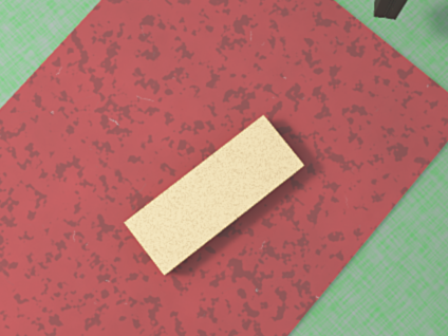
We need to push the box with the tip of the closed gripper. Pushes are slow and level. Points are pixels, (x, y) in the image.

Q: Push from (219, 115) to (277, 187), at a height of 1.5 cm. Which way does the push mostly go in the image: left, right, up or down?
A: down

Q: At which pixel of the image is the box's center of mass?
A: (214, 195)

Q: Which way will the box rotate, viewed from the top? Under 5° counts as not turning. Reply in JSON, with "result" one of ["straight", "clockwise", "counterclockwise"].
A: {"result": "clockwise"}
